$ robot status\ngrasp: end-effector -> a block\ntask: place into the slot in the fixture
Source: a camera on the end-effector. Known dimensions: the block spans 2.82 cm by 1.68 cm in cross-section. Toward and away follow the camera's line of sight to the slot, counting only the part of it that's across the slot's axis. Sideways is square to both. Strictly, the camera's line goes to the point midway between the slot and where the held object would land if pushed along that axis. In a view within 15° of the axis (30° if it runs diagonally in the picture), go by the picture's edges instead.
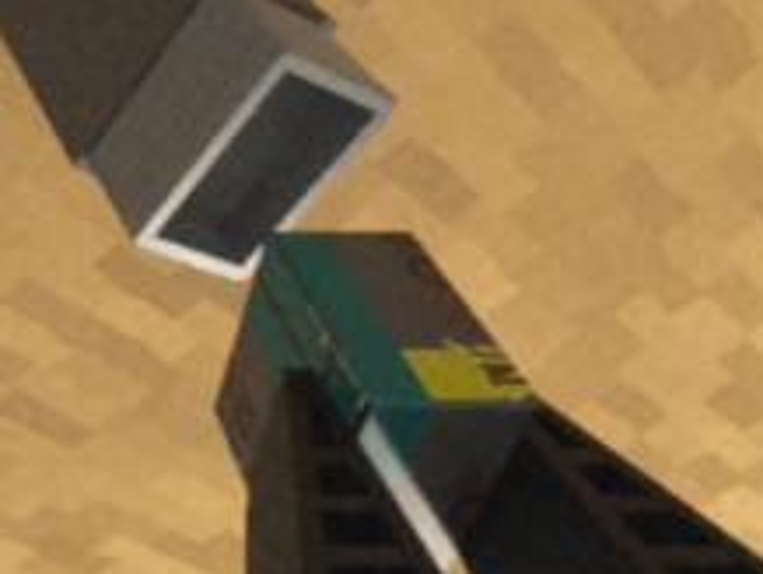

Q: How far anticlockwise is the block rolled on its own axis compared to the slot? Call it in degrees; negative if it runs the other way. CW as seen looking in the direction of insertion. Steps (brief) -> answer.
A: Across its leading end, its midline runs from (241, 322) to (365, 322)
Matched to the slot, that would run from (254, 301) to (351, 343)
So it's rolled about 26° anticlockwise
Answer: 26

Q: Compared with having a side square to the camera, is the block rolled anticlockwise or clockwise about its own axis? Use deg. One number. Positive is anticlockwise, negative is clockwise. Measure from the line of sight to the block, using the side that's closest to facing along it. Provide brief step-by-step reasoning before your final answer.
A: Across its leading end, its midline runs from (241, 322) to (365, 322)
Square to the camera, that would run from (244, 350) to (365, 293)
So it's rolled about 36° clockwise
Answer: -36

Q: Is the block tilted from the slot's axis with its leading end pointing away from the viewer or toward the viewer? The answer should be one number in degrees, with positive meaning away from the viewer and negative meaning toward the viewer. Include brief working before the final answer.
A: If it were straight, the block would be seen about 52° from end-on
It's seen about 43° from end-on
Its back end leans 52 - 43 = 9° toward the viewer, so its leading end points away from the viewer
Answer: 9

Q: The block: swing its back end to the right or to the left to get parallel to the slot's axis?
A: right
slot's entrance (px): (262, 176)
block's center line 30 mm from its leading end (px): (402, 497)
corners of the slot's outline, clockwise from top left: (286, 69), (378, 112), (241, 268), (152, 236)
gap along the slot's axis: 26.8 mm
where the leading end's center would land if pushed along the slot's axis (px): (217, 199)
